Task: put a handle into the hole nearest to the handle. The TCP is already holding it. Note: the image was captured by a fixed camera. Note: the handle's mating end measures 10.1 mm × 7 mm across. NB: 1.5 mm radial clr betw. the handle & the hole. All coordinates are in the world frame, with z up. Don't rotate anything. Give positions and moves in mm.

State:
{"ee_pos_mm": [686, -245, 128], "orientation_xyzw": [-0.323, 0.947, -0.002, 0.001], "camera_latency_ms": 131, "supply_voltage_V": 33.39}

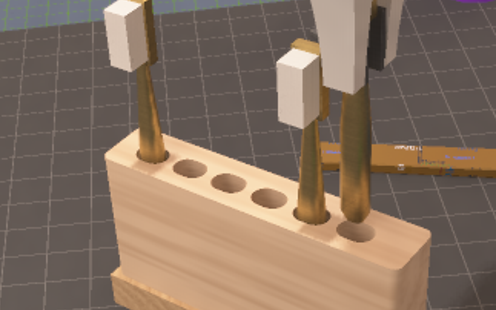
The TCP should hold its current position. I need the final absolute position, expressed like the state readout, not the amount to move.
[686, -245, 128]

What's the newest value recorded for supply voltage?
33.39 V
